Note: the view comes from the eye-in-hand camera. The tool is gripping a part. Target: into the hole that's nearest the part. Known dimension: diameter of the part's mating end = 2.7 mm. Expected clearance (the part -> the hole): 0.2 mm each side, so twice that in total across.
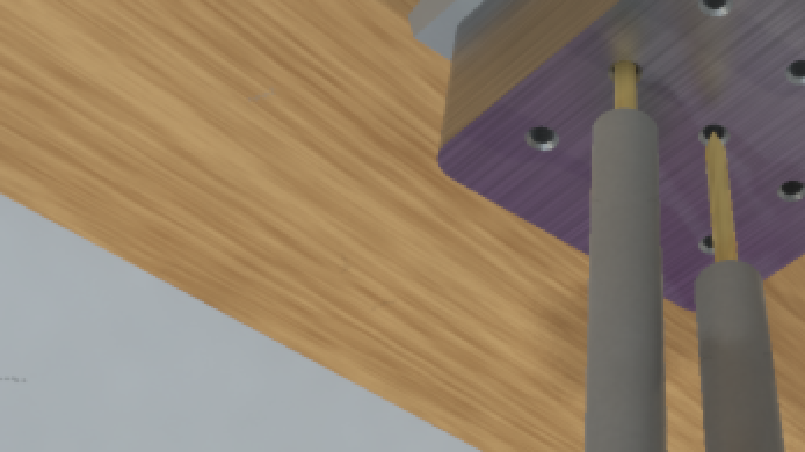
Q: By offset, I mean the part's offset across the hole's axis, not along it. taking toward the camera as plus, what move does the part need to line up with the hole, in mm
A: -2.5 mm

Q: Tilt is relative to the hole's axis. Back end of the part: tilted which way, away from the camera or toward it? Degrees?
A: Toward the camera, 10°
